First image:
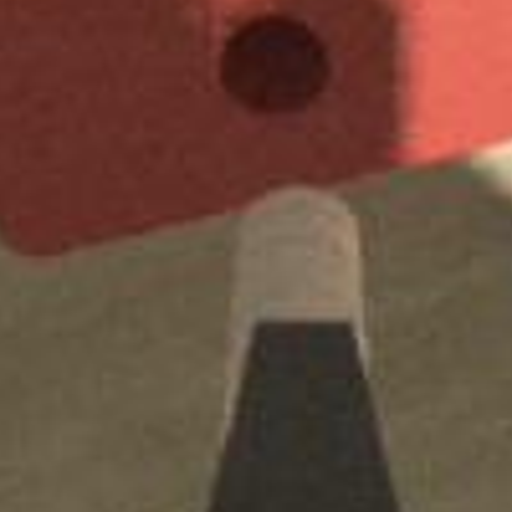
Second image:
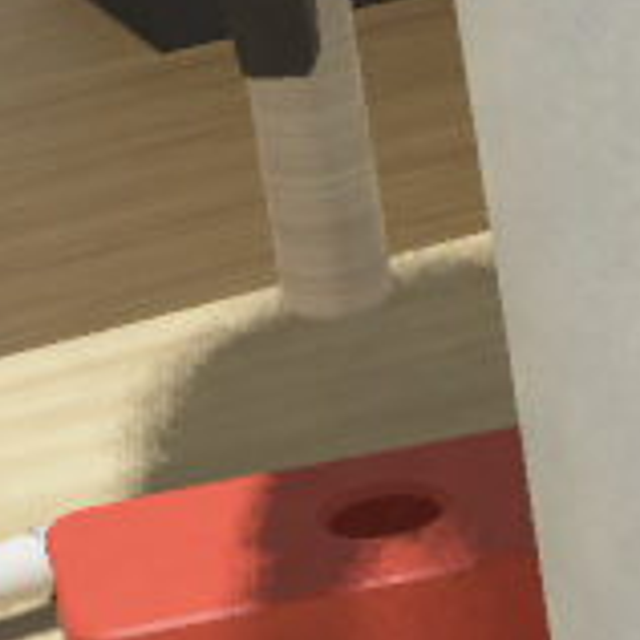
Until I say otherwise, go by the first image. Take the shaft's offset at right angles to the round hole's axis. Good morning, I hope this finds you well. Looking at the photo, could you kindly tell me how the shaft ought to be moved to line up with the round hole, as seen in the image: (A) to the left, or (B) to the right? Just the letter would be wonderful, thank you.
A

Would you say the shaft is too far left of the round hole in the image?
No

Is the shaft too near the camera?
No

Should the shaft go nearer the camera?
Yes

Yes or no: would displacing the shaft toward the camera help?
Yes
